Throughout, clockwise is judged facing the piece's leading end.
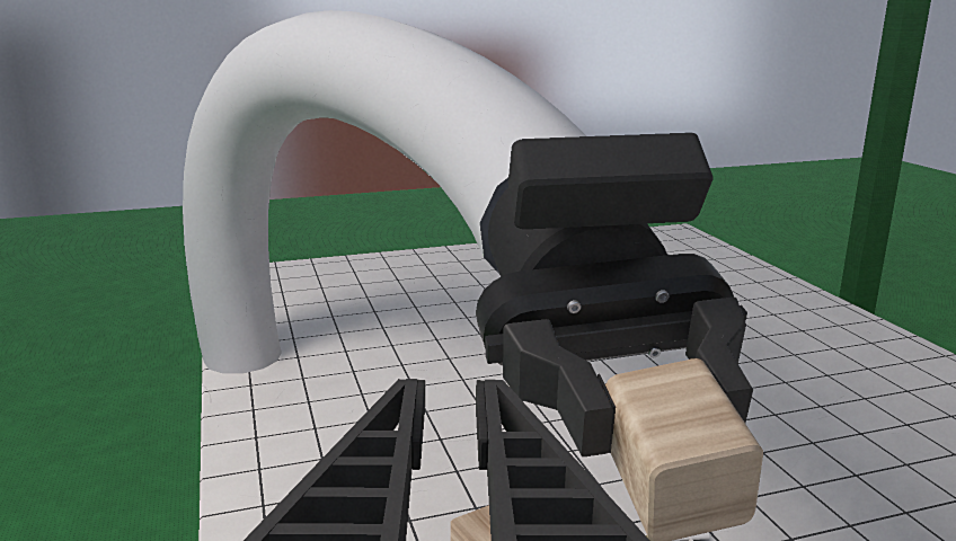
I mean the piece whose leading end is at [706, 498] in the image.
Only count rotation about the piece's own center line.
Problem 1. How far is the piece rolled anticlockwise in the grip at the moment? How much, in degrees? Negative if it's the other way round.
+5
